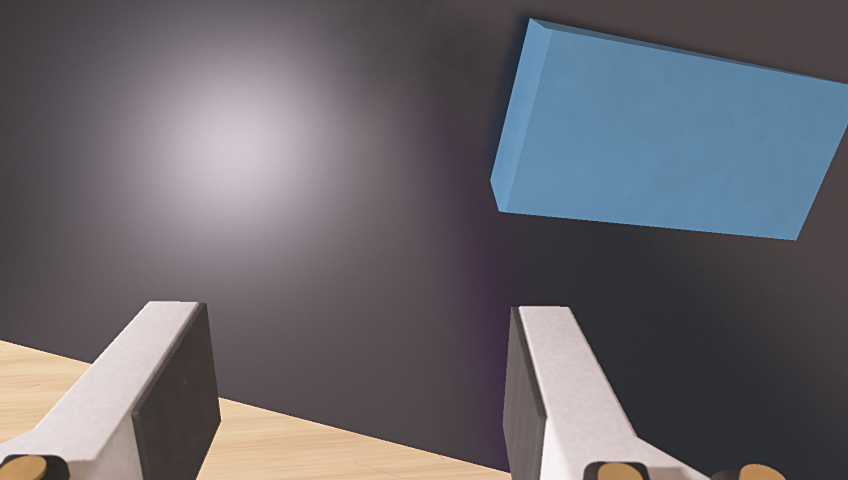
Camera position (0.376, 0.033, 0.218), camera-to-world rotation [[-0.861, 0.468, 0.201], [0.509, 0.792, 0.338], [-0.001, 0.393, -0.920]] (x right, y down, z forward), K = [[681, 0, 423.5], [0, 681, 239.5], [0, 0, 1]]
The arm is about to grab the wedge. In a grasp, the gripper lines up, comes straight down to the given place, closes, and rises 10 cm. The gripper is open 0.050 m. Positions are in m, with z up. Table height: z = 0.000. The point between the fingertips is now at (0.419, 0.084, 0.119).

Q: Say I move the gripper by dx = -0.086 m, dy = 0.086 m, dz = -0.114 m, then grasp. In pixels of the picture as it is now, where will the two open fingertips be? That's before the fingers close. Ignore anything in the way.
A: (663, 252) and (809, 254)

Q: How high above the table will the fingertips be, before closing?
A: 0.005 m

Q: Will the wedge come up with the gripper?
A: No
